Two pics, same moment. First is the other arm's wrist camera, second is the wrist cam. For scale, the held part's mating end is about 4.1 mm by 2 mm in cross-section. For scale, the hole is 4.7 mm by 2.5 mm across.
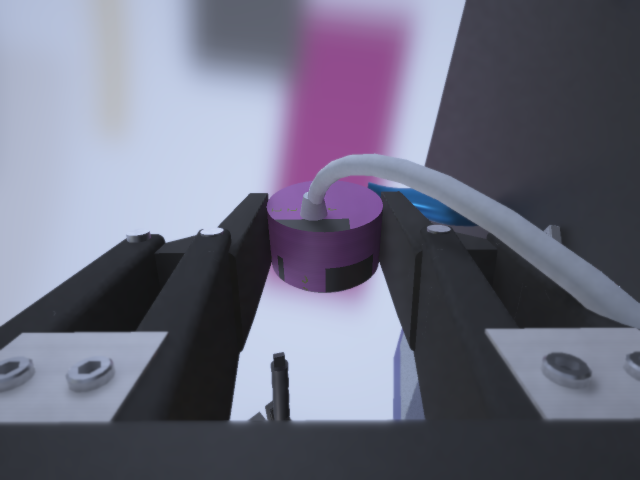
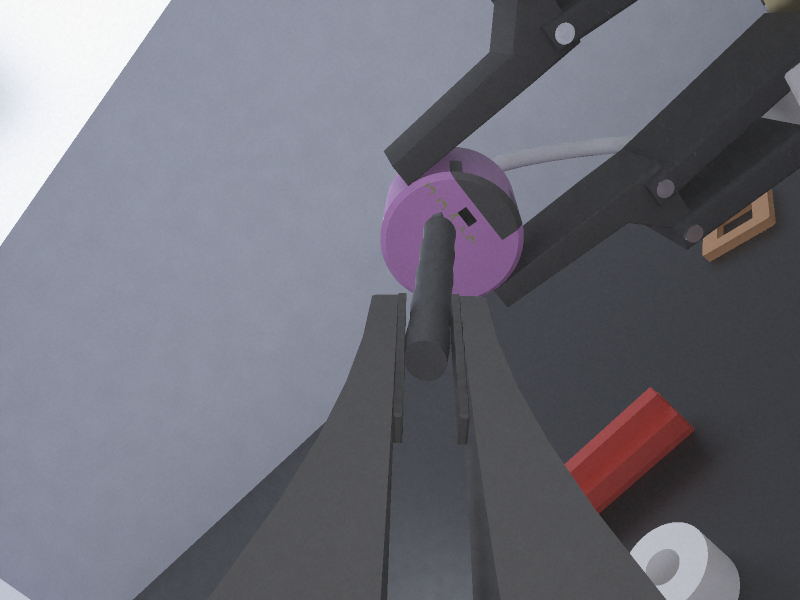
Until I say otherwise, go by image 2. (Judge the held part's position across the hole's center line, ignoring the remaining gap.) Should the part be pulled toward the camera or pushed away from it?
pushed

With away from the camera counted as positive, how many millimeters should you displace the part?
13 mm

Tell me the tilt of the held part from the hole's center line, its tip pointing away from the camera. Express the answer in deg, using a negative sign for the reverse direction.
+1

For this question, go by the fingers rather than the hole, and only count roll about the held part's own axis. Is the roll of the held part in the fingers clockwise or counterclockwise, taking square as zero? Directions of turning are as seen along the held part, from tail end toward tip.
counterclockwise

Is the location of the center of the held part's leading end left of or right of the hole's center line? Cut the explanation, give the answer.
left

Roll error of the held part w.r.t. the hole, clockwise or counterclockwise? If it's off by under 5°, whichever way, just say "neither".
clockwise

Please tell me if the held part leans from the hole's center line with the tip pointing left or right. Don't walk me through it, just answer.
right

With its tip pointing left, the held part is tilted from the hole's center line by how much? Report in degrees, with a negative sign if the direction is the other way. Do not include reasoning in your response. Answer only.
-3
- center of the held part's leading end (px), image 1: [278, 354]
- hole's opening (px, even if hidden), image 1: [315, 274]
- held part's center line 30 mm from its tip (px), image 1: [281, 405]
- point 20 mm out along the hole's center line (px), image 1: [316, 321]
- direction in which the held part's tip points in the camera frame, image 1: [0.02, -0.84, -0.55]
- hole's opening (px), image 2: [467, 216]
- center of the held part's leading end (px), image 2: [440, 222]
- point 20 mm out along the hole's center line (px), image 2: [471, 251]
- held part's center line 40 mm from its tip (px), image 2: [429, 327]
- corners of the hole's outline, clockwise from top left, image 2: [457, 212], [466, 206], [477, 221], [468, 227]
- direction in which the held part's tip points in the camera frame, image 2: [0.09, -0.46, 0.88]
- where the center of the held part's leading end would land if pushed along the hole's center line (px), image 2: [439, 167]
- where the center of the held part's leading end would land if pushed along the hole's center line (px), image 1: [271, 279]

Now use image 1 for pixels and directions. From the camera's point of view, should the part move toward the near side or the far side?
Toward the far side.

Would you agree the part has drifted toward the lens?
Yes
